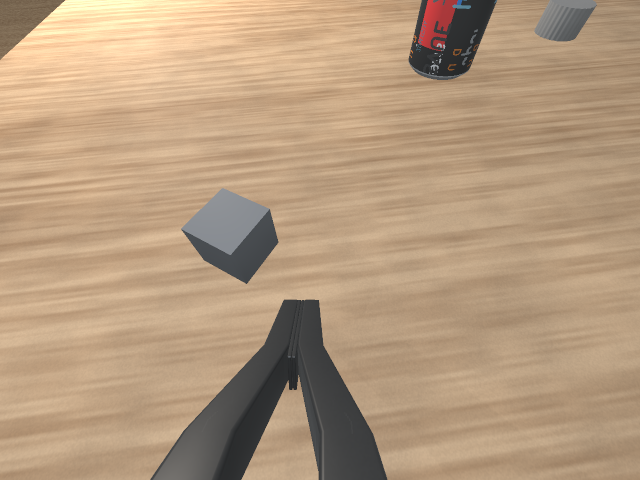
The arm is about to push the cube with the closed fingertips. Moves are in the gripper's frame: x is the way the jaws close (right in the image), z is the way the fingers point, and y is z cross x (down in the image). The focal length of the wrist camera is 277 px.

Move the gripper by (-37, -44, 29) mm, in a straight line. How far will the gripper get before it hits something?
About 30 mm

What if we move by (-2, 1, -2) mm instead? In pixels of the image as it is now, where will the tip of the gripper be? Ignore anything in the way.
(295, 318)

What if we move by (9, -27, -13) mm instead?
(324, 261)

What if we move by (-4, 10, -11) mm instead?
(289, 351)
